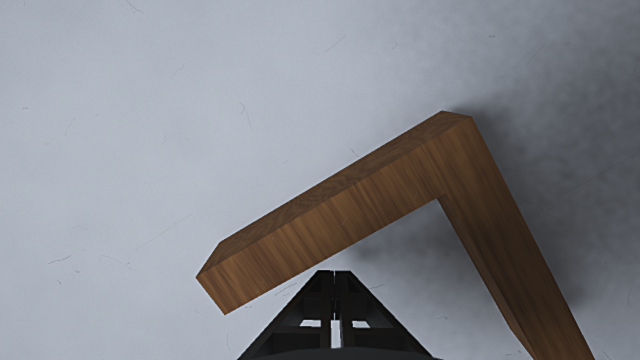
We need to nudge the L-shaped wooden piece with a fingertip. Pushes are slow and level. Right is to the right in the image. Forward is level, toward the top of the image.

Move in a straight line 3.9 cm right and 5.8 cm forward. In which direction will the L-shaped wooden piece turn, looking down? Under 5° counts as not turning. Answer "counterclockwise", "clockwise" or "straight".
clockwise
